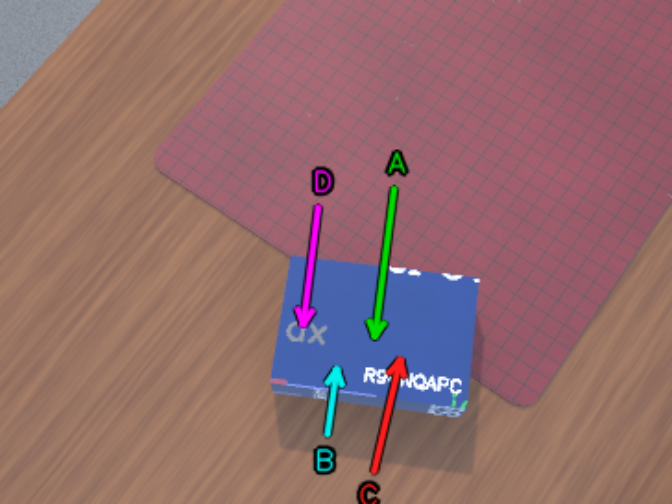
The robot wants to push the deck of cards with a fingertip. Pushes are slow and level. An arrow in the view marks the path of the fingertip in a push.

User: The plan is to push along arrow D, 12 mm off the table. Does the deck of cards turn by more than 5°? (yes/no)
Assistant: yes
